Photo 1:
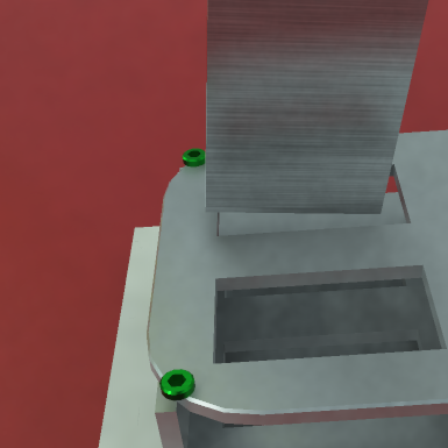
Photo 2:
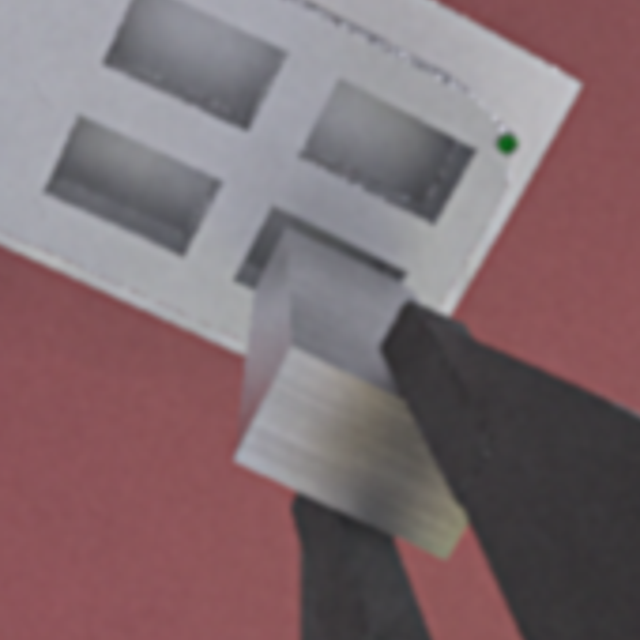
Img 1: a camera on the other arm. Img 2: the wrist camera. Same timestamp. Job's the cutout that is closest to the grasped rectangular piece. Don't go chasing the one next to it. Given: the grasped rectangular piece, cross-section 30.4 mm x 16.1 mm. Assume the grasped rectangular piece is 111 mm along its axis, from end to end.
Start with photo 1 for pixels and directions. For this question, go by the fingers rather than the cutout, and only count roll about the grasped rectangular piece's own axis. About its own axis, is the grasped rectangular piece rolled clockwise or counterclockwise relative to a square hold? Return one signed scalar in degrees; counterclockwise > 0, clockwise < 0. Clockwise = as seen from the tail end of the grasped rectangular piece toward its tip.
0
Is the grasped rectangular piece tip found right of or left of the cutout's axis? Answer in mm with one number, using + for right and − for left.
-3
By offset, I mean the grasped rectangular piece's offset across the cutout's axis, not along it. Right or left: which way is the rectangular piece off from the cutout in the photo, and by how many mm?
Left, 3 mm
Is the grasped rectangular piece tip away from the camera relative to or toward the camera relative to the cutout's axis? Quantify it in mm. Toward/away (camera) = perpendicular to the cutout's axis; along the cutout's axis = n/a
Away, 1 mm
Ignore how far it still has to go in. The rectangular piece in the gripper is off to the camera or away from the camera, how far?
Away from the camera, 1 mm.
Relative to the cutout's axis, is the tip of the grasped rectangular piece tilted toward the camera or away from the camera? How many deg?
Away, 7°
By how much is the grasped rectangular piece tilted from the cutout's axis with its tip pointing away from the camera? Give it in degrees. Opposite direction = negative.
7
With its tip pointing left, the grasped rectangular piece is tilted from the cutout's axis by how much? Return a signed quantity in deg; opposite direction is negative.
7
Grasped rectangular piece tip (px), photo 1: (290, 183)
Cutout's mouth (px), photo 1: (309, 198)
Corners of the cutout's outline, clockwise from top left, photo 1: (218, 176), (394, 164), (411, 223), (216, 236)
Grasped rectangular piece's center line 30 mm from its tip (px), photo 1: (307, 31)
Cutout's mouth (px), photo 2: (321, 276)
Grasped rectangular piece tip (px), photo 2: (333, 291)
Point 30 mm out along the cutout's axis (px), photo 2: (333, 328)
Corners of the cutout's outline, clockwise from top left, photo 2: (272, 204), (409, 272), (367, 345), (232, 280)
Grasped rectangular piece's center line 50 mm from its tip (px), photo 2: (346, 344)
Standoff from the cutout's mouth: 3 mm
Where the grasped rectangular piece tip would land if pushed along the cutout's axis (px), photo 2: (332, 286)
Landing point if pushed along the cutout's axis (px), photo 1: (291, 196)
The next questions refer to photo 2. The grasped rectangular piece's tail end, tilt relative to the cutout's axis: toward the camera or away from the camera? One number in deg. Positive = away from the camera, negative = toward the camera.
-10
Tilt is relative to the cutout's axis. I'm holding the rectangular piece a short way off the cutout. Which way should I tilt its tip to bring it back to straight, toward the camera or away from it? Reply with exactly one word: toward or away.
toward
